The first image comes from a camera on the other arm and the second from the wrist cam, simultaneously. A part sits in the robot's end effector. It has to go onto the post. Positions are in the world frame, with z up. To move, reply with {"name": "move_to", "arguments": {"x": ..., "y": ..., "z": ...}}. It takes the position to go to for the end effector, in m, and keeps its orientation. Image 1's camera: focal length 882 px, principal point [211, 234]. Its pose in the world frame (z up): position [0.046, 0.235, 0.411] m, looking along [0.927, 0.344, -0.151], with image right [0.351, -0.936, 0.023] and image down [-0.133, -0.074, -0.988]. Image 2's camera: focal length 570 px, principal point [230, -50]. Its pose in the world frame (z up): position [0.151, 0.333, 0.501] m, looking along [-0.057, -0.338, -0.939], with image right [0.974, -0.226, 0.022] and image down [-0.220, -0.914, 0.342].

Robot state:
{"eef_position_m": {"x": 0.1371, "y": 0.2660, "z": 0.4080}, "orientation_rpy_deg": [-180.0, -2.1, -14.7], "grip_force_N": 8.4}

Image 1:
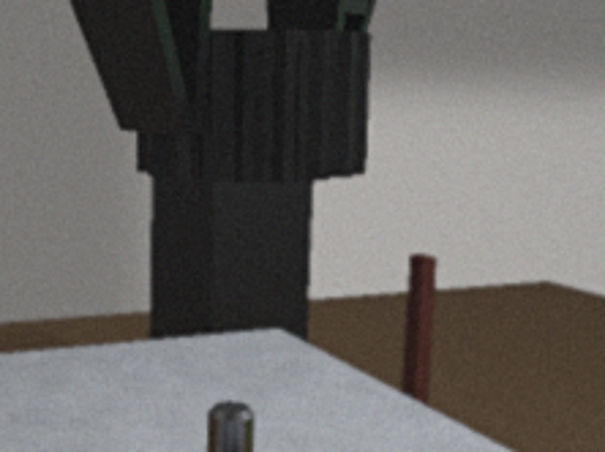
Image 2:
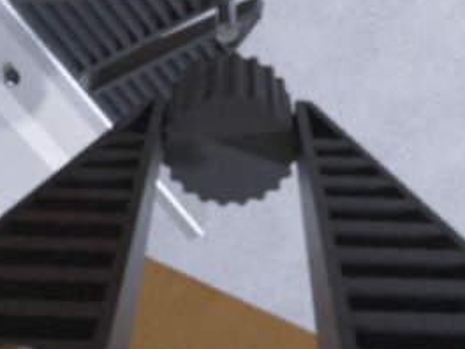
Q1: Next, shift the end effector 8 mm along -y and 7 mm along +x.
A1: {"name": "move_to", "arguments": {"x": 0.1441, "y": 0.2580, "z": 0.4080}}
